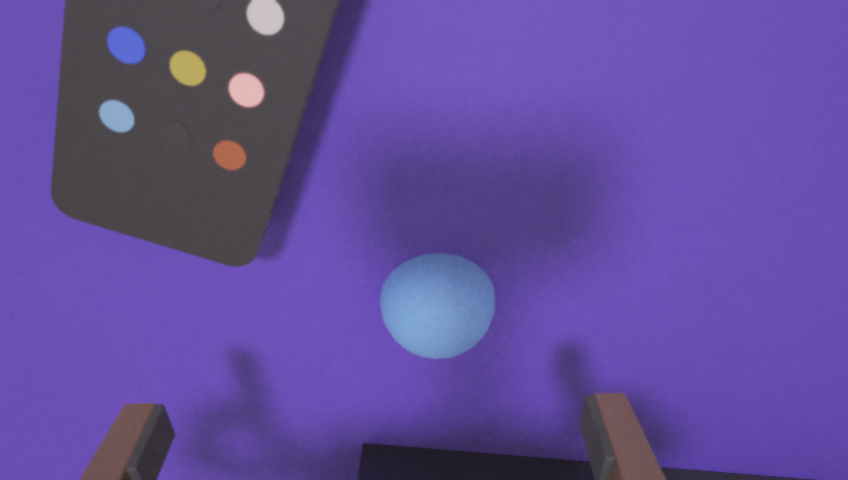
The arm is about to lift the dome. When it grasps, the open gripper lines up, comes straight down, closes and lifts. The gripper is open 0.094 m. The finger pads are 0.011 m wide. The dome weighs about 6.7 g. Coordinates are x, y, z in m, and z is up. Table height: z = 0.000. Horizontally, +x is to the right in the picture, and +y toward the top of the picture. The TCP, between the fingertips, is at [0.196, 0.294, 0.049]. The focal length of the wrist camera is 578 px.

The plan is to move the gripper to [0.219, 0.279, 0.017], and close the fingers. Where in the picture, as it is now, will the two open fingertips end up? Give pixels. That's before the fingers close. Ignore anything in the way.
[300, 361] and [624, 354]

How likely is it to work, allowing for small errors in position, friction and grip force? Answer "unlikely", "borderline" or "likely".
unlikely
